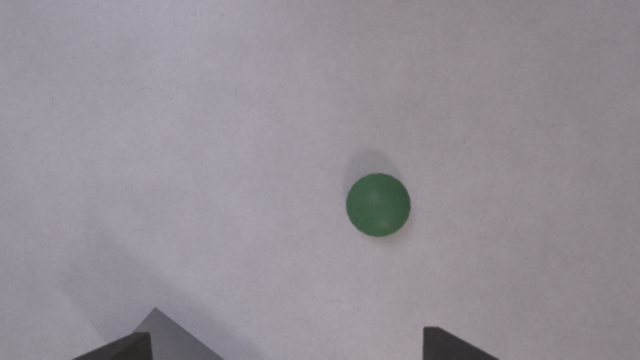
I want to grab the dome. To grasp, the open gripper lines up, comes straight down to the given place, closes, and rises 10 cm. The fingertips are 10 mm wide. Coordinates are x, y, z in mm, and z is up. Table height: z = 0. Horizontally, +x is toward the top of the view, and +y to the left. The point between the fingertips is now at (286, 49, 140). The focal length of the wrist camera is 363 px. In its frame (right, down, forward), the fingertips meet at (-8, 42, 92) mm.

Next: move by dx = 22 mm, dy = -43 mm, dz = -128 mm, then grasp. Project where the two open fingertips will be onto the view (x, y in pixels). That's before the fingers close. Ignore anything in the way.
(321, 182) and (437, 179)

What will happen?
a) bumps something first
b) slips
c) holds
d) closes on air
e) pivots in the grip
b

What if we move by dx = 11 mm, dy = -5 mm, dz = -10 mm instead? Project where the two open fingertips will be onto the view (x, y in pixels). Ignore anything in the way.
(183, 289) and (432, 284)

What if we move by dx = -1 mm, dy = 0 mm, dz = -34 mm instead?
(196, 292) and (395, 288)

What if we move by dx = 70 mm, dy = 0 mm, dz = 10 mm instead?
(102, 57) and (452, 48)

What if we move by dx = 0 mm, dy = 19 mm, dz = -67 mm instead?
(179, 254) and (336, 251)

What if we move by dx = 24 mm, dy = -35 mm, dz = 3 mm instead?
(284, 265) and (578, 259)
